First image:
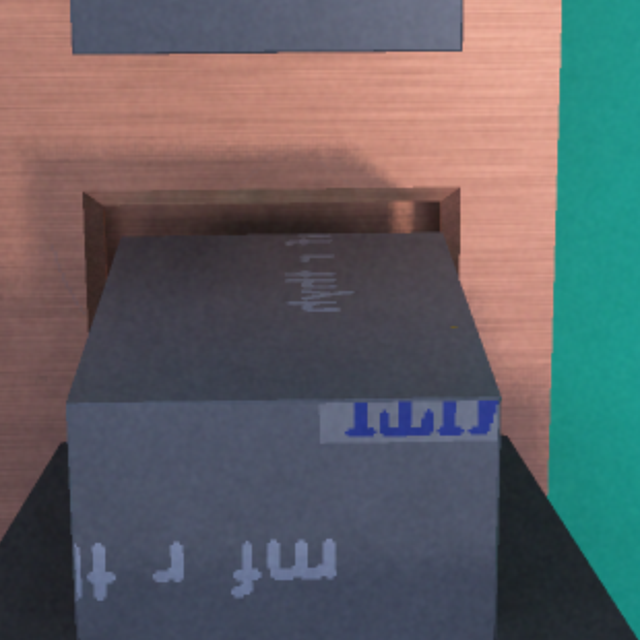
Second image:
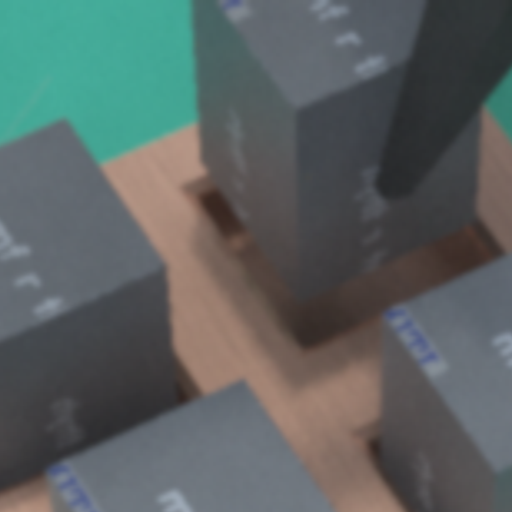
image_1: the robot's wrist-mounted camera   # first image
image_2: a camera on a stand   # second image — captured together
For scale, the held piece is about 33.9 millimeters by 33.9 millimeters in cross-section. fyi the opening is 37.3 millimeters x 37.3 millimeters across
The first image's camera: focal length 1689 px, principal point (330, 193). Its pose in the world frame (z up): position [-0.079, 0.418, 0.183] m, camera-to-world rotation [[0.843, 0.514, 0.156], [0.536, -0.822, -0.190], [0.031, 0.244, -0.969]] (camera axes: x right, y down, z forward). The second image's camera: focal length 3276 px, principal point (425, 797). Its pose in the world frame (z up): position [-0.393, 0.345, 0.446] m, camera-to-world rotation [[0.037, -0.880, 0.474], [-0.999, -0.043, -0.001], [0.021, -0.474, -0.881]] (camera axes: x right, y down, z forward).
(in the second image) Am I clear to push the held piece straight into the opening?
Yes. It's lined up and straight, so guide it straight in.
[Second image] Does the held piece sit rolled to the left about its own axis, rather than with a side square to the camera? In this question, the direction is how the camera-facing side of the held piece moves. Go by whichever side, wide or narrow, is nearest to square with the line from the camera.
No
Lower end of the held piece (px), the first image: (284, 384)
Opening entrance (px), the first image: (274, 367)
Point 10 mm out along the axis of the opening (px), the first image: (274, 399)
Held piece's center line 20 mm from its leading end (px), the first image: (285, 458)
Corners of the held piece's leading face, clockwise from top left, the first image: (121, 235), (442, 231), (438, 526), (132, 532)
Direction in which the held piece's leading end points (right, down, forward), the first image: [-0.03, -0.24, 0.97]
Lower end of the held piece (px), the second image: (337, 192)
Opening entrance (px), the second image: (344, 222)
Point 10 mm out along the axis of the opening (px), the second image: (344, 185)
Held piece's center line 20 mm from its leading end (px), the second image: (337, 114)
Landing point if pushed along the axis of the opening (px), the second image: (337, 219)
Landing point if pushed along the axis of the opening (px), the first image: (283, 362)
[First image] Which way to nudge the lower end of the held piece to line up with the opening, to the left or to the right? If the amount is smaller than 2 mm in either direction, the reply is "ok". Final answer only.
ok
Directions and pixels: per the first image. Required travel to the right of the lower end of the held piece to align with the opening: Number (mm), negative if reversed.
-1.0
